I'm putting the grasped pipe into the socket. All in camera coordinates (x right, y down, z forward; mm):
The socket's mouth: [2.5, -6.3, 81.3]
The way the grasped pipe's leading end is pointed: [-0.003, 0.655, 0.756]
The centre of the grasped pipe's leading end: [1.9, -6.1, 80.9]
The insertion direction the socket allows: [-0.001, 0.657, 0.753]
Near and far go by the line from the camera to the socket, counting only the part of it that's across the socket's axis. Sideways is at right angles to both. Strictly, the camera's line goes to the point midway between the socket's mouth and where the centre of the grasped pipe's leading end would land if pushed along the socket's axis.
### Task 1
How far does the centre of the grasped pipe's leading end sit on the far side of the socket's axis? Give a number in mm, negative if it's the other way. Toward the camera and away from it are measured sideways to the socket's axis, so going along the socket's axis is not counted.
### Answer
0
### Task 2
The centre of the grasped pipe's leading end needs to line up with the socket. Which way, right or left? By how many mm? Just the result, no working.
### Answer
right, 1 mm
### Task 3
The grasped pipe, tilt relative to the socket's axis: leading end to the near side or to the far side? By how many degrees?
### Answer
0°
